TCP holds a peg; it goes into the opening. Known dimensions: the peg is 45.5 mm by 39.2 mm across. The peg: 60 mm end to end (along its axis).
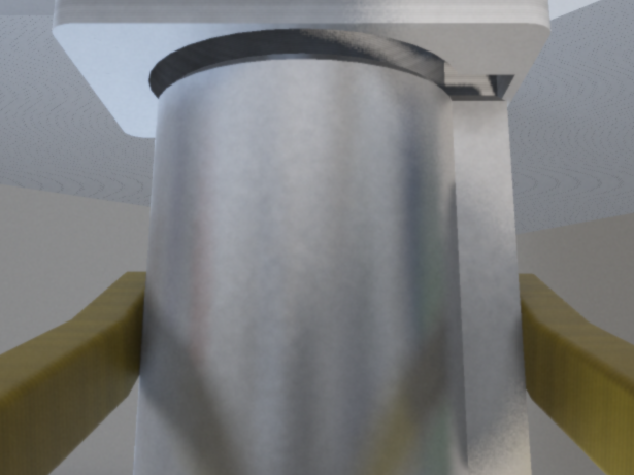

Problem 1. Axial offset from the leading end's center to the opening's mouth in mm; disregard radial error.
2 mm

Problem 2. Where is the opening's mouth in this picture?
[304, 90]

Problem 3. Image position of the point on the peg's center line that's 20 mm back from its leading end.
[304, 253]

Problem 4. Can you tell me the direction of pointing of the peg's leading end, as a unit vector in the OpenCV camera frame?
[0.01, -0.95, 0.32]

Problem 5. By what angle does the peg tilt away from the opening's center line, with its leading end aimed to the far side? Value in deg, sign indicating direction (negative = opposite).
0.0

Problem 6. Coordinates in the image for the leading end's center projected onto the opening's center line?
[304, 102]

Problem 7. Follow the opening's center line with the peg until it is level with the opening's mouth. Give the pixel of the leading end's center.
[305, 93]

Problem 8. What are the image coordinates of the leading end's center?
[305, 105]

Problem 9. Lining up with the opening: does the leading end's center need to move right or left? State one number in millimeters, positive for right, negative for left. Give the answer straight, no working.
0

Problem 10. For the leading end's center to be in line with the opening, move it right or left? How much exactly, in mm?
0 mm

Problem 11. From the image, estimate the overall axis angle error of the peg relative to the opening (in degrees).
0.0
